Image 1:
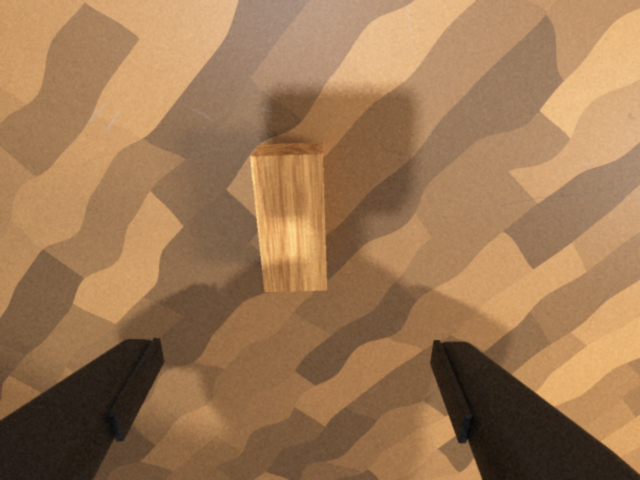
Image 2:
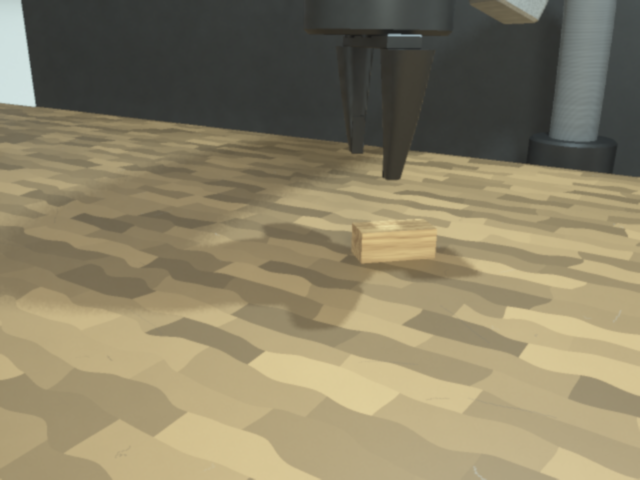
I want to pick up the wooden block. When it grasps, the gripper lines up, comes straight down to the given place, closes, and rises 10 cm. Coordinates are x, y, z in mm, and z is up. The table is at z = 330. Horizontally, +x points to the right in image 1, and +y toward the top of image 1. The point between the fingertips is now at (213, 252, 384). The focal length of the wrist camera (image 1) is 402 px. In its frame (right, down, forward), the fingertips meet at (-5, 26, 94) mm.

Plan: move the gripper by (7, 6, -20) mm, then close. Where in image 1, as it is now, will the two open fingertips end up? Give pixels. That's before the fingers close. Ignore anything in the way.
(211, 282) and (441, 283)

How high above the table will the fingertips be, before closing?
34 mm

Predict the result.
The fingers miss it, and close on air.
